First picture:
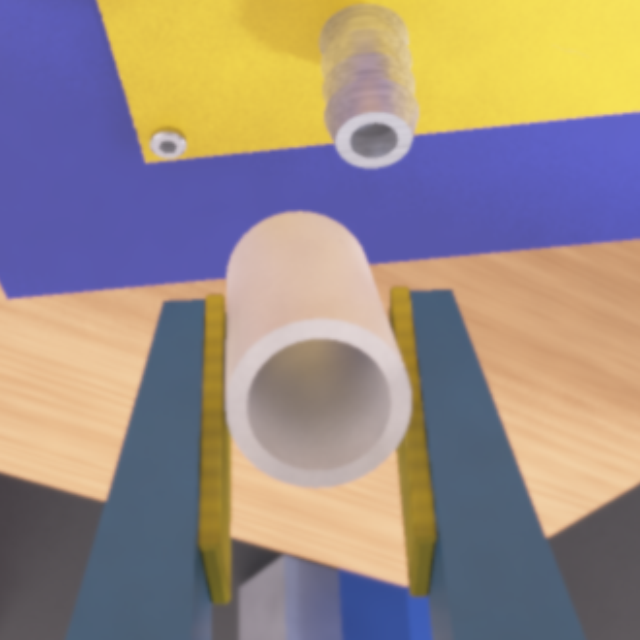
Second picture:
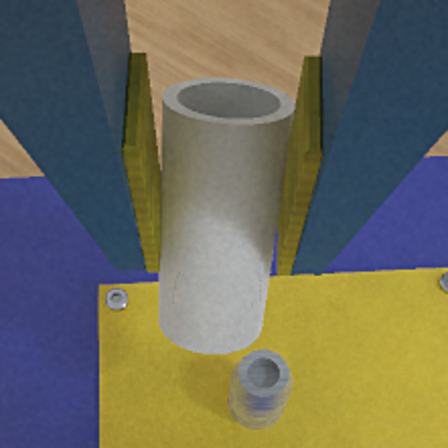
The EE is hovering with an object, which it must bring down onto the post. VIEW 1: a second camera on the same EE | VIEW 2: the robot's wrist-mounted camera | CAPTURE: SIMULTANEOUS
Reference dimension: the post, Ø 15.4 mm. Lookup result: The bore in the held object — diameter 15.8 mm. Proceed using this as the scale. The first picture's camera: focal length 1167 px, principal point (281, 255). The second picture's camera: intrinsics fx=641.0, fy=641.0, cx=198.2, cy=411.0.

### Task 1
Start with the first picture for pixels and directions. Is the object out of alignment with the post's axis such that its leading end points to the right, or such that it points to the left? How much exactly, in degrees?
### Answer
left, 4 degrees

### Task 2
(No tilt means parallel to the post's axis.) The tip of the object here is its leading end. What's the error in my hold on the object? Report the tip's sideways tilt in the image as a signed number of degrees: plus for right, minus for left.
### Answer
-4°

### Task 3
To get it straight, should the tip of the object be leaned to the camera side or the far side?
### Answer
Lean it 31° to the camera side.

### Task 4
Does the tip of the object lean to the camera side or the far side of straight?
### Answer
It leans to the far side, by 31°.
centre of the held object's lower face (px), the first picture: (297, 279)
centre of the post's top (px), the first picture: (373, 140)
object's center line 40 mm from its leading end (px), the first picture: (318, 399)
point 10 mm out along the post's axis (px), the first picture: (378, 185)
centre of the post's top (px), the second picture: (263, 373)
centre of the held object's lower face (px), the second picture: (210, 322)
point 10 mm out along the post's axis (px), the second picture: (267, 358)
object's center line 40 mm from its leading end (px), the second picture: (228, 109)
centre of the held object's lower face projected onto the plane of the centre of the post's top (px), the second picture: (210, 370)
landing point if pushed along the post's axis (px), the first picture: (293, 142)
